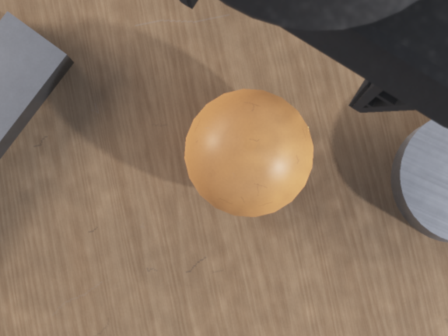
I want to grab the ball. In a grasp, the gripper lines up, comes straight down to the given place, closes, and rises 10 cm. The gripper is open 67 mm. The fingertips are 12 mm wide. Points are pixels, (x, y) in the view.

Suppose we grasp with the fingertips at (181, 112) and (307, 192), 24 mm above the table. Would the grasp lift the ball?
Yes.
